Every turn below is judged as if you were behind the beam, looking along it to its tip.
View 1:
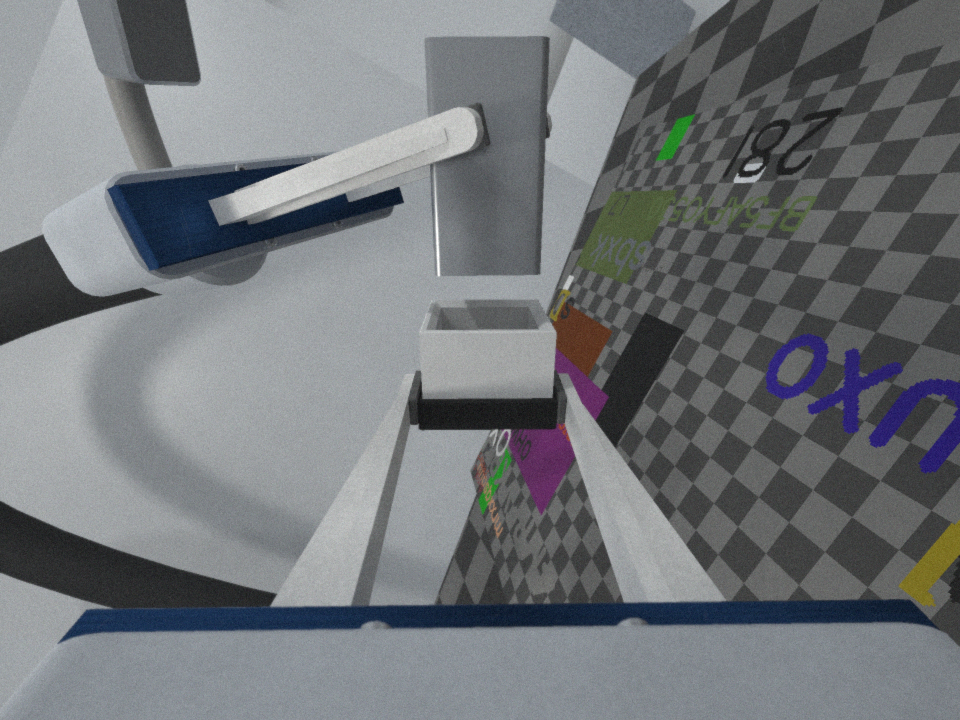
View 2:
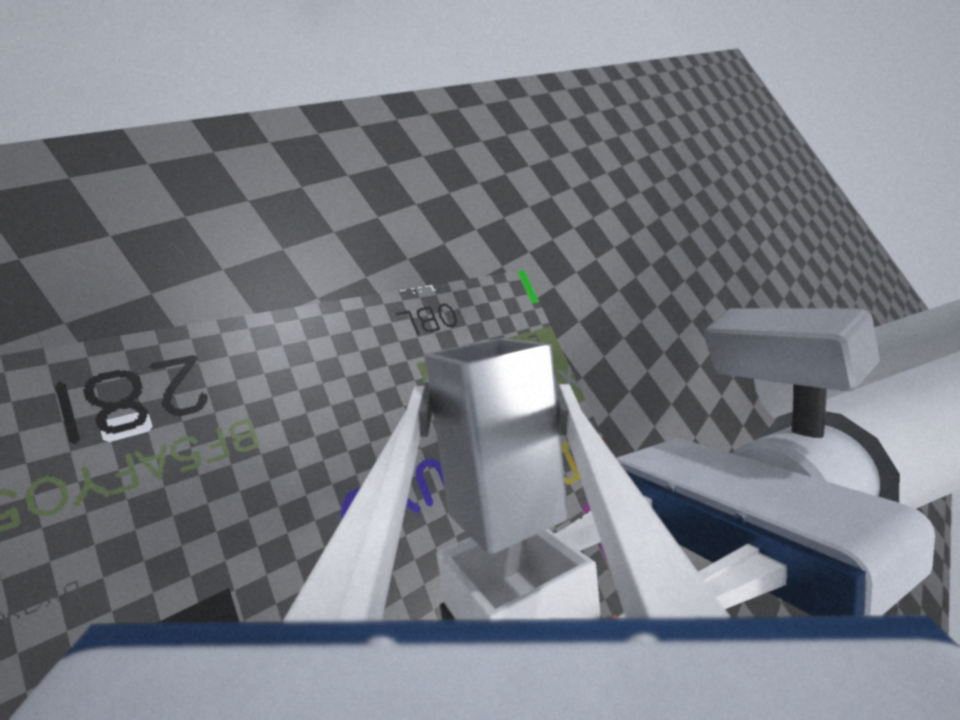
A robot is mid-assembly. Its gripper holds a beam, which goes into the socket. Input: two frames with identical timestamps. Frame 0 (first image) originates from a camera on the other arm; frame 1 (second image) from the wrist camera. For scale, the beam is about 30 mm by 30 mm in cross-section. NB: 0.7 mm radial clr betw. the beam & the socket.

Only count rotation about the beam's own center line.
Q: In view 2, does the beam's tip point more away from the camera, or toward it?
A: Away

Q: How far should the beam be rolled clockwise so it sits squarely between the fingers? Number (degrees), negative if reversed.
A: +28
